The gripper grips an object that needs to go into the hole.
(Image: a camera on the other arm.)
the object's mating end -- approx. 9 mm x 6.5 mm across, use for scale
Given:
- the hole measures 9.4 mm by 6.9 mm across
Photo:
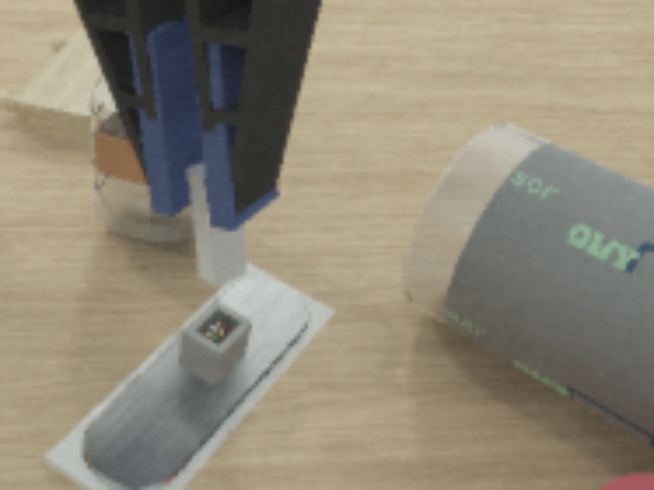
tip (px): x=223, y=276
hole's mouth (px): x=218, y=326
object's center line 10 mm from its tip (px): x=219, y=237
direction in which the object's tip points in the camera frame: [0.07, 0.87, 0.48]
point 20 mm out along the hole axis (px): x=229, y=265
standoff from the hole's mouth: 12.6 mm
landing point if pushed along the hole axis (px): x=216, y=313
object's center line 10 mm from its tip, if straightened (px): x=229, y=244
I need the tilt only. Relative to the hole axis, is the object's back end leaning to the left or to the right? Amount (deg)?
left, 13°
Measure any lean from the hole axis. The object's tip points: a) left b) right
b
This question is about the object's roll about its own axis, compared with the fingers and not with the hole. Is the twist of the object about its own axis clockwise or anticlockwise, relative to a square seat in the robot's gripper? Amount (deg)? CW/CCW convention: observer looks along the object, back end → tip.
Unclear from this view: somewhere between 43° clockwise and 14° clockwise. I'd look again from closer, or from another side.
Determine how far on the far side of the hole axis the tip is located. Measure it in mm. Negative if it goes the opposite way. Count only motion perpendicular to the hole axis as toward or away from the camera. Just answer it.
4.1
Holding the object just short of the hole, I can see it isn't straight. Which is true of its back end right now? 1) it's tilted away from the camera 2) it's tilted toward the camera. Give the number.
1
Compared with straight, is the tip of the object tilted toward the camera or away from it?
The tip is tilted 12° toward the camera.
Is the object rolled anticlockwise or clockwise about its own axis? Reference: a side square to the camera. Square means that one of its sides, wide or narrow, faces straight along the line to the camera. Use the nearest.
anticlockwise
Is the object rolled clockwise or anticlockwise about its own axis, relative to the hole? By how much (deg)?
Unclear from this view: somewhere between 32° clockwise and 3° clockwise. I'd look again from closer, or from another side.
